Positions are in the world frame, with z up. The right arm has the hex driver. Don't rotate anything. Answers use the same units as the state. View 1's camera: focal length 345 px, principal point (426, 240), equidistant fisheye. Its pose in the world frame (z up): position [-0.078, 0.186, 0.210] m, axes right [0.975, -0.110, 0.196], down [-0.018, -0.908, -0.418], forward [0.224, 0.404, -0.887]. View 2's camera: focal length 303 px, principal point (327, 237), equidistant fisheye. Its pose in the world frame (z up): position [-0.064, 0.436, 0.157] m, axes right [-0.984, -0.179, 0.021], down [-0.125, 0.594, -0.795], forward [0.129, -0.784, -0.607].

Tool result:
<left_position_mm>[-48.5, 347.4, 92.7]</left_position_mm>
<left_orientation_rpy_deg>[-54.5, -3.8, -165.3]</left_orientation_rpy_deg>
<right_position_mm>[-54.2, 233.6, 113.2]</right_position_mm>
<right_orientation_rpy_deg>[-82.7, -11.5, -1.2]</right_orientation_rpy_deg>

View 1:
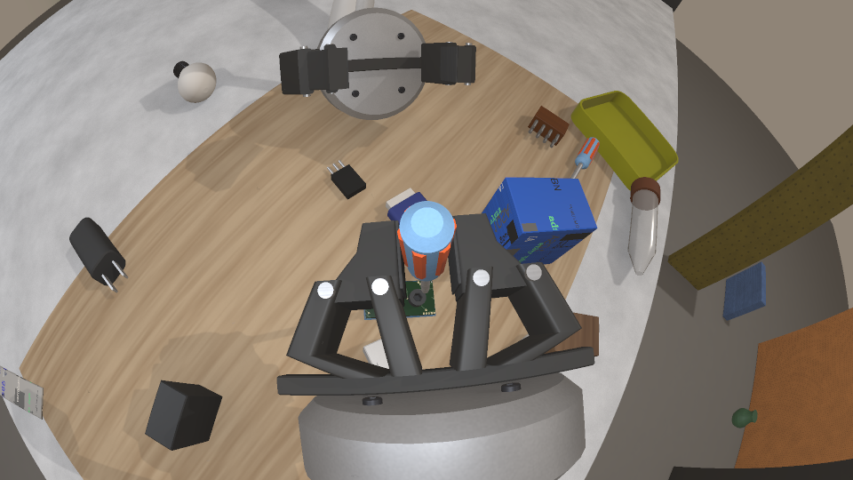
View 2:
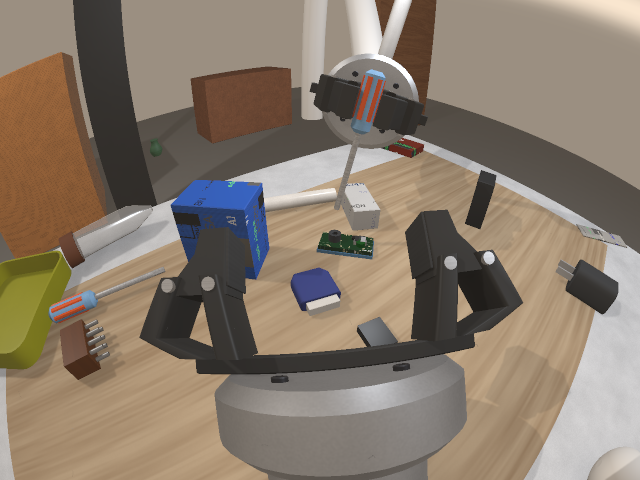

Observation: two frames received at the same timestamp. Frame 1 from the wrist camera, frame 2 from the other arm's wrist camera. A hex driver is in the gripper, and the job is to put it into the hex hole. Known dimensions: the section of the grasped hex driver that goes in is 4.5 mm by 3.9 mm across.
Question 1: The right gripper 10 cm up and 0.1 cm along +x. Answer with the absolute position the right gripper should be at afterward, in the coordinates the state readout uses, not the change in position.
[-53.2, 233.6, 213.2]
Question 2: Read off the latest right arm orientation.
[-82.7, -11.5, -1.2]
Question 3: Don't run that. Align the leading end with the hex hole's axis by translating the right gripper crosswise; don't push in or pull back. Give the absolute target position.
[-54.2, 233.6, 113.2]
